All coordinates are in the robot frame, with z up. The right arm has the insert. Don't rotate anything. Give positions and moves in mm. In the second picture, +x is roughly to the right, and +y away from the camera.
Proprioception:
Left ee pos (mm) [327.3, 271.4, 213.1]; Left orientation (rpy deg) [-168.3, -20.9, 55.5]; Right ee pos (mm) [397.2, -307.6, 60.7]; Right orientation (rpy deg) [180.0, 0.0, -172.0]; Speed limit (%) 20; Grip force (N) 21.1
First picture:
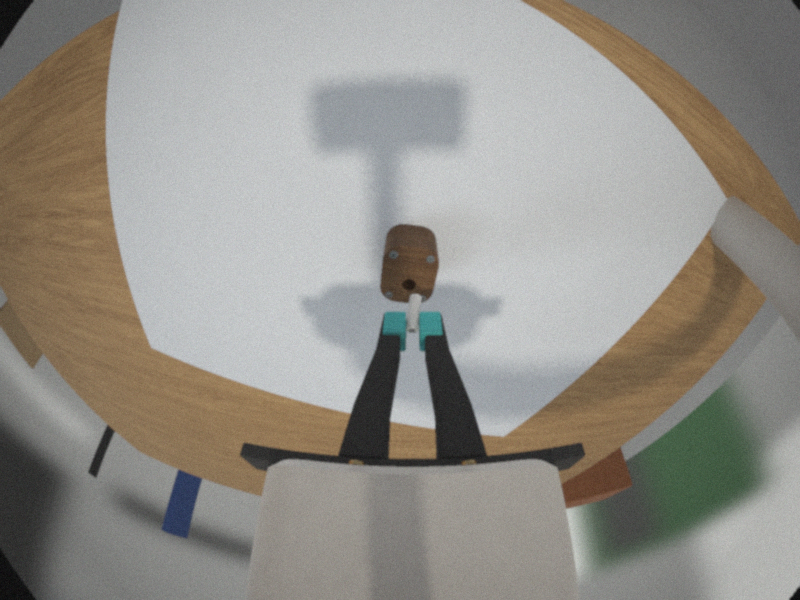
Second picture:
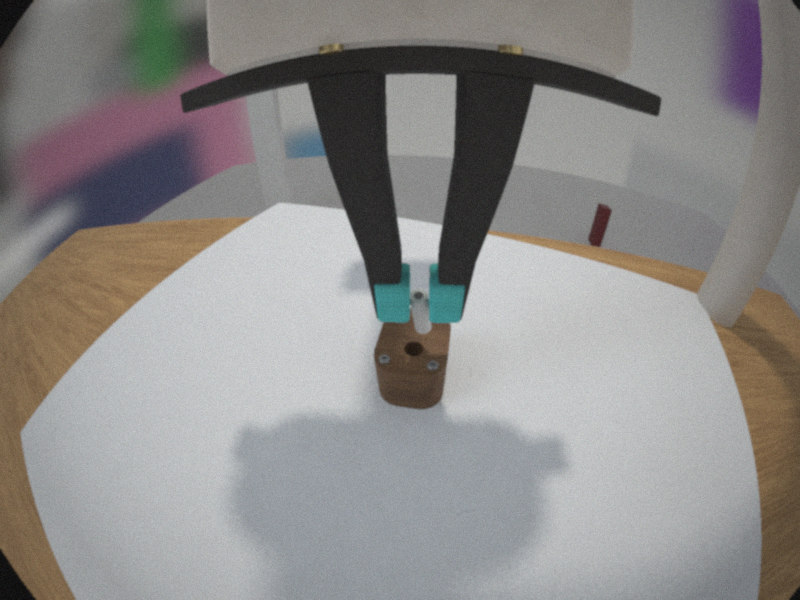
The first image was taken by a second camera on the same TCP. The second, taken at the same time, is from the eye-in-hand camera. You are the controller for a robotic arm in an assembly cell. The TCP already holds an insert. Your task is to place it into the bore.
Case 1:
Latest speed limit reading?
20%
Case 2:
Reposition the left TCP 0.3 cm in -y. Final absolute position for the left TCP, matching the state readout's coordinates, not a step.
[327.3, 268.4, 213.1]
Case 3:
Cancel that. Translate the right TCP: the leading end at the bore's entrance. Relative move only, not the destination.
[-3.5, -1.3, -11.8]
